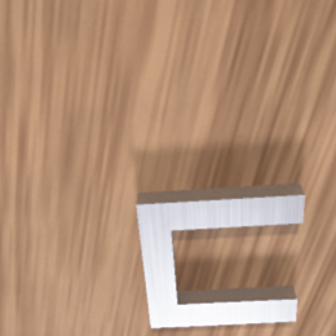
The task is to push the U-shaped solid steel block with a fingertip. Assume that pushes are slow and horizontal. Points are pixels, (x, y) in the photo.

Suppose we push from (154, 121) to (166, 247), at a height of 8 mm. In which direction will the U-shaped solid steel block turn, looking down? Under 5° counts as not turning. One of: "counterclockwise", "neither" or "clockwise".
counterclockwise
